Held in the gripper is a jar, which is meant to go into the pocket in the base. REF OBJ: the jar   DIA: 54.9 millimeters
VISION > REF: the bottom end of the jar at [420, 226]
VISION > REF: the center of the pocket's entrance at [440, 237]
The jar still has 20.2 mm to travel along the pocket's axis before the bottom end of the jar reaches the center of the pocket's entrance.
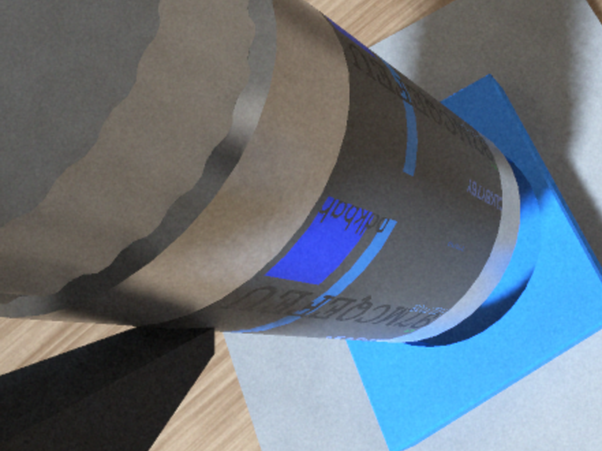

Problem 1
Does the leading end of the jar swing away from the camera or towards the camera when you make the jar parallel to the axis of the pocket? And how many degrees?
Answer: 8 degrees away
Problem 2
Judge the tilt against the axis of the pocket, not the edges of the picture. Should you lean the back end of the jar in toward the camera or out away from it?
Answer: toward
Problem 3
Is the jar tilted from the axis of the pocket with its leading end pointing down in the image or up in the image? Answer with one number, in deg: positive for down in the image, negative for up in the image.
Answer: 1
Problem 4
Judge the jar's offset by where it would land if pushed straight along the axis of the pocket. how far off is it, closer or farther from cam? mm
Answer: closer, 3.1 mm
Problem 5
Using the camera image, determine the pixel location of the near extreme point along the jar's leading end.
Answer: [507, 256]
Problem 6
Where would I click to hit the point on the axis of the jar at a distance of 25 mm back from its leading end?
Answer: [357, 203]
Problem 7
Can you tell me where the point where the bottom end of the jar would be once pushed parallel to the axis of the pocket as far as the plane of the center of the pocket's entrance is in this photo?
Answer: [451, 237]
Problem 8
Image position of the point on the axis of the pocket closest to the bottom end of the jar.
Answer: [408, 226]
